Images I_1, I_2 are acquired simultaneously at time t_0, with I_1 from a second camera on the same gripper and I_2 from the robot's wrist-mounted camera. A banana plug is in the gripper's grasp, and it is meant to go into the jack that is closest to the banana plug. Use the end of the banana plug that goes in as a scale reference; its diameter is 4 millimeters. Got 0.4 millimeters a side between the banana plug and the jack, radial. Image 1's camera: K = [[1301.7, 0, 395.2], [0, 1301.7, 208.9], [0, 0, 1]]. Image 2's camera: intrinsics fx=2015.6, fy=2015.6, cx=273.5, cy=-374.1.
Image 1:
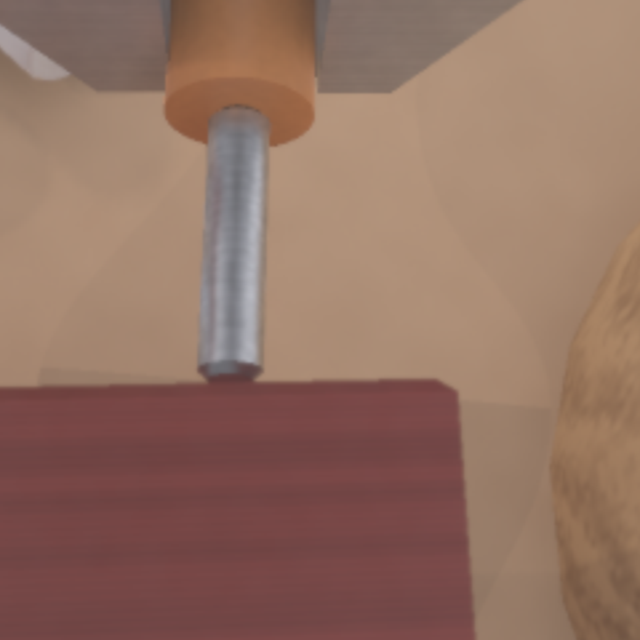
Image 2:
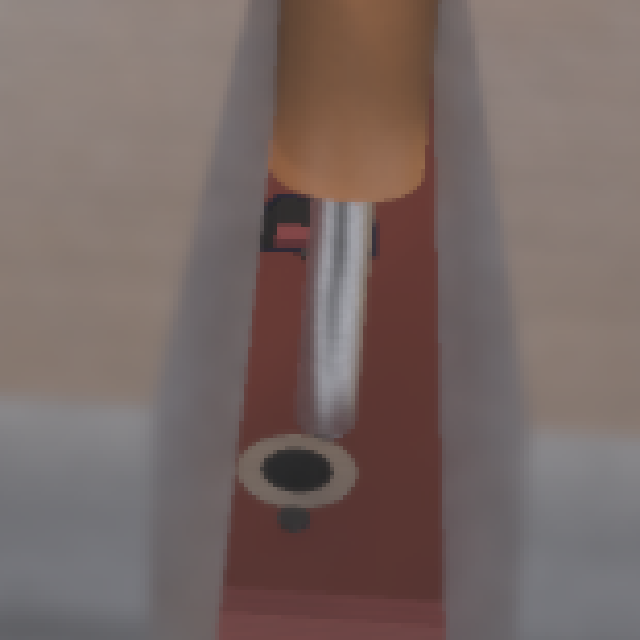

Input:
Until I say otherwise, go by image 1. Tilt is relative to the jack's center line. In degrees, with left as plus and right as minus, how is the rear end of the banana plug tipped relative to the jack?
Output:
-2.0°
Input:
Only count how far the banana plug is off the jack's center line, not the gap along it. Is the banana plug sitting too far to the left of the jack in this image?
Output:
No
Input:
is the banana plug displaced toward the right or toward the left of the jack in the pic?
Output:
toward the right
